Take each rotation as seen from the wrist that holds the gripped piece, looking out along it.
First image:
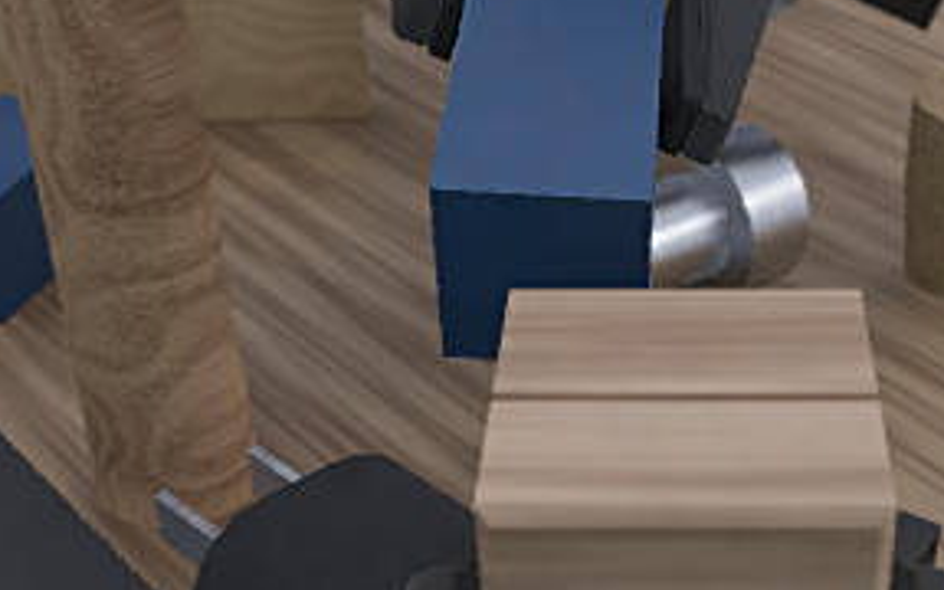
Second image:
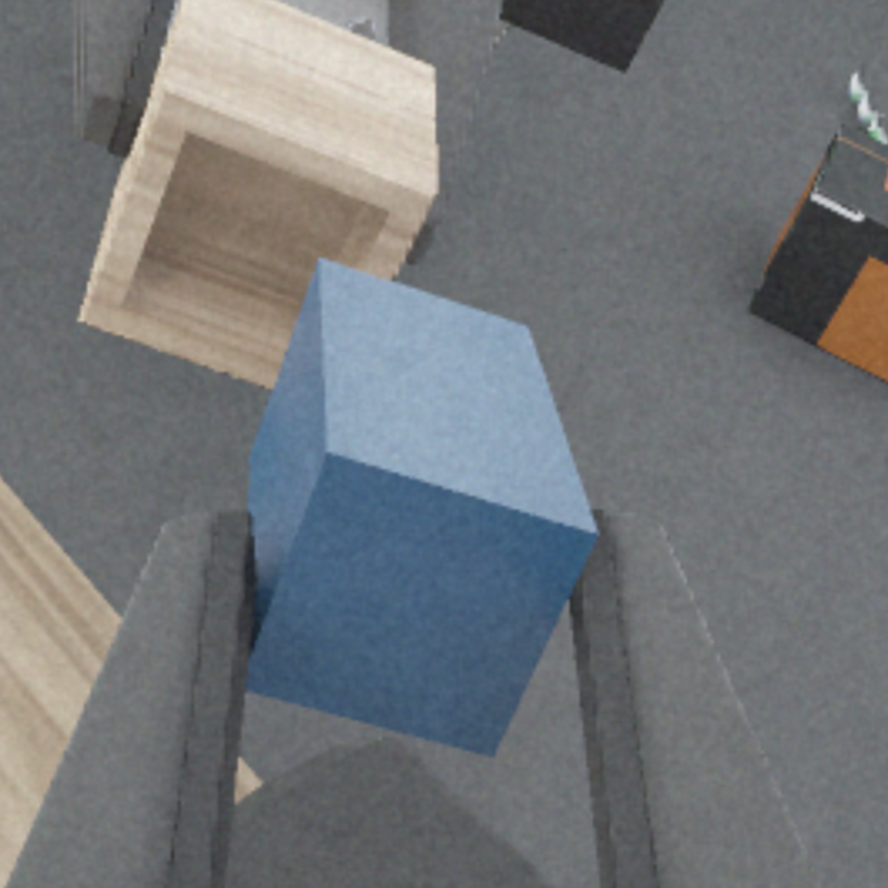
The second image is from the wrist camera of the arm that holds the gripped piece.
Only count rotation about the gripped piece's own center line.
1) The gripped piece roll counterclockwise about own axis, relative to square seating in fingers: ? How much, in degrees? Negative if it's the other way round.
-20
